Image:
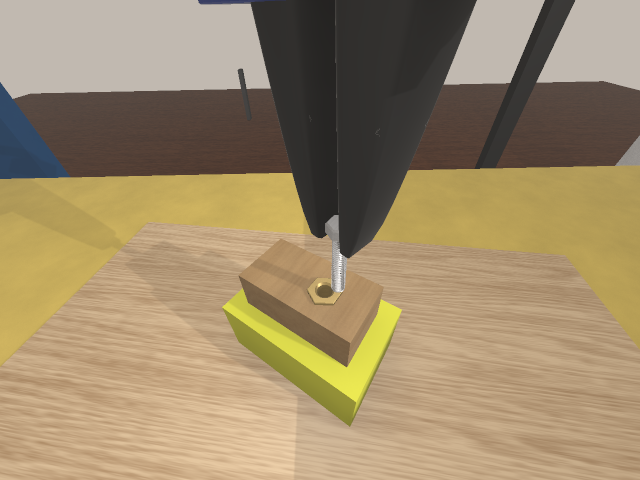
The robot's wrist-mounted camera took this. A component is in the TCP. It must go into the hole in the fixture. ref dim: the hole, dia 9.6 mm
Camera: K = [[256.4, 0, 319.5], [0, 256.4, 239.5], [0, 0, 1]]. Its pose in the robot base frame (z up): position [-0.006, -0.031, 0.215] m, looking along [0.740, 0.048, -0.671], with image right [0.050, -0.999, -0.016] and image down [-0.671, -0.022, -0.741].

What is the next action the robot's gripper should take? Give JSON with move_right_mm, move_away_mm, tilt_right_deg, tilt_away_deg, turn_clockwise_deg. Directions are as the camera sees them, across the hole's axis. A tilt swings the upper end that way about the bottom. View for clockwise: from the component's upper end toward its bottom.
{"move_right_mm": -7.9, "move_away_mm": 3.7, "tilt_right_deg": 0, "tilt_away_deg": 0, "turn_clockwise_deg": 0}
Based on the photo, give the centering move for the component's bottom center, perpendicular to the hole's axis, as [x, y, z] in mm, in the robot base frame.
[3.7, 7.9, 0.0]
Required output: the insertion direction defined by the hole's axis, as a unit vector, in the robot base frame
[0.00, 0.00, -1.00]
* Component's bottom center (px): (338, 287)
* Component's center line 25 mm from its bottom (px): (339, 257)
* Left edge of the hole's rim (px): (316, 289)
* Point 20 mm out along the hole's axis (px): (324, 267)
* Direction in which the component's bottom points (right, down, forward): [0.02, 0.74, 0.67]
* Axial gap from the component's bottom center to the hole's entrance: 8 mm
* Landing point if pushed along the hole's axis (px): (337, 295)
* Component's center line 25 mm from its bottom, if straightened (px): (339, 257)
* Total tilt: 0°
